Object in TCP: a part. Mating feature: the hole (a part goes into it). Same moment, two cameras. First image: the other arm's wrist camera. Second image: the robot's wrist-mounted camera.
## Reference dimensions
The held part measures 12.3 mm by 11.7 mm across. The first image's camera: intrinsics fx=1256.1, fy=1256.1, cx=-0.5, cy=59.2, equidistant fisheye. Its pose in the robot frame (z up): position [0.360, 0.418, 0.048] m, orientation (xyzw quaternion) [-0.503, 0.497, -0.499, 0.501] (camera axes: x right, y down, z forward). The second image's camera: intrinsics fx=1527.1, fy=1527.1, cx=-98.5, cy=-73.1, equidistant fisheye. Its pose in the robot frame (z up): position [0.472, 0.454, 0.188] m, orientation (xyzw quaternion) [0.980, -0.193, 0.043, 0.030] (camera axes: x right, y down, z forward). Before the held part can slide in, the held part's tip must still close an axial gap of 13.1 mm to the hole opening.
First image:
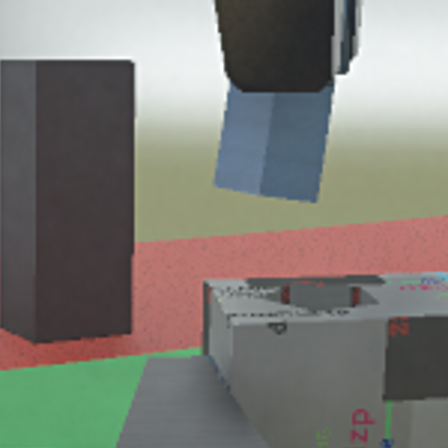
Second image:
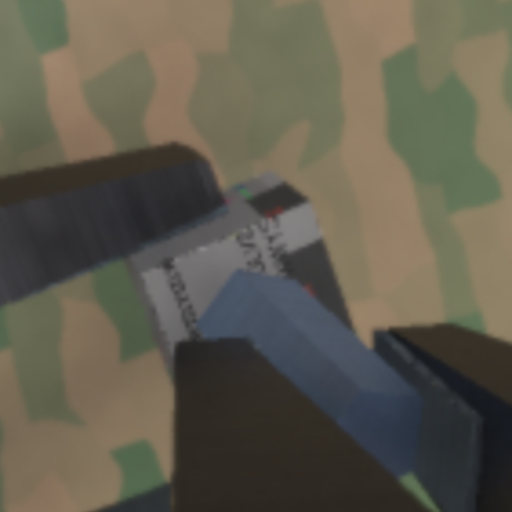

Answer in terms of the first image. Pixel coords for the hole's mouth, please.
(321, 296)
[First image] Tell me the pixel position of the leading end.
(267, 194)
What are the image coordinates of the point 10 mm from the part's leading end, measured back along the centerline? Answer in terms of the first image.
(280, 109)
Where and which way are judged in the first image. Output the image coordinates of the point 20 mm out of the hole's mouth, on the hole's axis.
(326, 132)
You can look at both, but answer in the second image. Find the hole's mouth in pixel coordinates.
(261, 330)
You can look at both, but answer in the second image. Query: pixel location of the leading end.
(249, 317)
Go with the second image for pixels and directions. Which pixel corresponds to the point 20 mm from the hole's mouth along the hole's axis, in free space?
(310, 387)
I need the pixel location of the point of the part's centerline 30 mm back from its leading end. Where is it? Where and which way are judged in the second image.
(371, 441)
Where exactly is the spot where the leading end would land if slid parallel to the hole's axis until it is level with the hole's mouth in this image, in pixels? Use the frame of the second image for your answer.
(220, 284)
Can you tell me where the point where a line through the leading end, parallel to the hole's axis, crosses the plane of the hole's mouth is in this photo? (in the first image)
(264, 303)
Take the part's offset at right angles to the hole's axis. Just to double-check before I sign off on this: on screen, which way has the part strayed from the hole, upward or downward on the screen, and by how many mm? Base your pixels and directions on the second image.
Upward, 6.1 mm
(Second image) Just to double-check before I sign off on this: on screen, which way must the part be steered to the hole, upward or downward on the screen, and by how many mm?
Downward, 6.1 mm
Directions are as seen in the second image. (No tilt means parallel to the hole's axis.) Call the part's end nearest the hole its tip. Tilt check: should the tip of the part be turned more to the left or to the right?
right
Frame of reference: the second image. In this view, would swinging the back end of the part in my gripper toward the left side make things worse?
No
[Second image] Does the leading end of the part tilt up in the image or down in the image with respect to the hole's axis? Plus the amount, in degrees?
up, 7°
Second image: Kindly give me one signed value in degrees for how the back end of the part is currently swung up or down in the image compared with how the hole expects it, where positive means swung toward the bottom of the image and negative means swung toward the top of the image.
+7°
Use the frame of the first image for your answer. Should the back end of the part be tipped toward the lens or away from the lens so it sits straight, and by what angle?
Toward the lens, 7°
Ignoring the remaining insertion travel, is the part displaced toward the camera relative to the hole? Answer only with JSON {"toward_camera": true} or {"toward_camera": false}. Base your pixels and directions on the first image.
{"toward_camera": true}
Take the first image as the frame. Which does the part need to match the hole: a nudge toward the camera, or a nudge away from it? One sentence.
It needs a nudge away from the camera.
